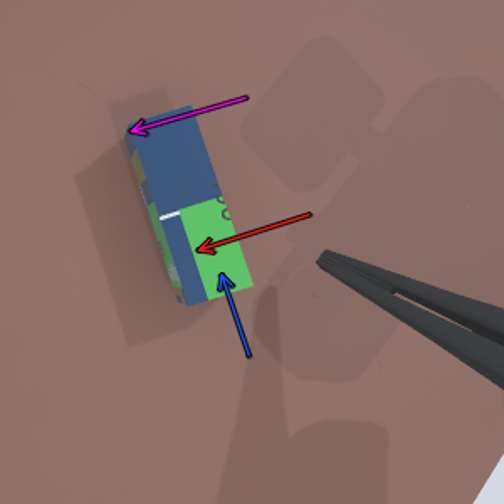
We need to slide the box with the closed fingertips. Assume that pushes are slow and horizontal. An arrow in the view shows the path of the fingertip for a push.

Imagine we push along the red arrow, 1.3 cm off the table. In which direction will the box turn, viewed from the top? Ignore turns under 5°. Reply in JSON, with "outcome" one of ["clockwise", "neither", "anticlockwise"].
{"outcome": "clockwise"}
